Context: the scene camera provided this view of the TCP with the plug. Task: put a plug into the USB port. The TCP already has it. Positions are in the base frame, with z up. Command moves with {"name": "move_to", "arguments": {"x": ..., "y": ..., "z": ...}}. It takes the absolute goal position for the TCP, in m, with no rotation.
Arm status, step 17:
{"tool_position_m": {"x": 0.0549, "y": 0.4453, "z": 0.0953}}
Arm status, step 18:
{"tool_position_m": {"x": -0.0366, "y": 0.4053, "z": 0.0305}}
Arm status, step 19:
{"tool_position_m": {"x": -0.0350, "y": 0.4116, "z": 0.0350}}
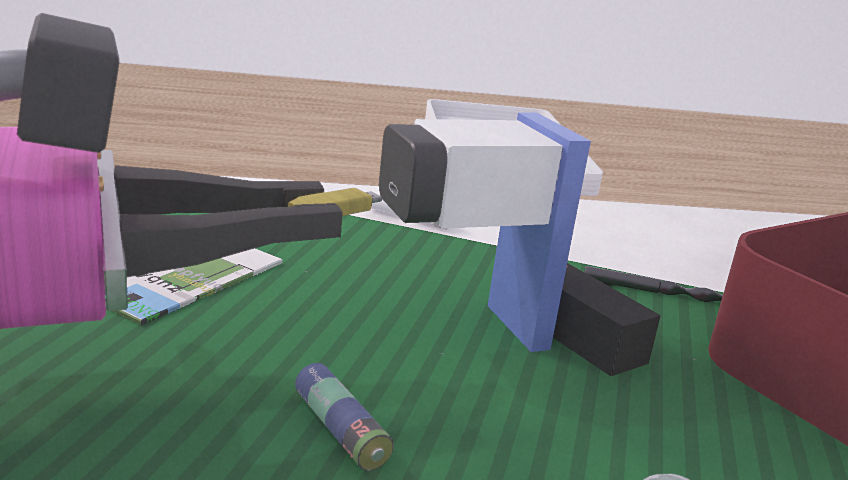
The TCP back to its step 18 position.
{"name": "move_to", "arguments": {"x": -0.0366, "y": 0.4053, "z": 0.0305}}
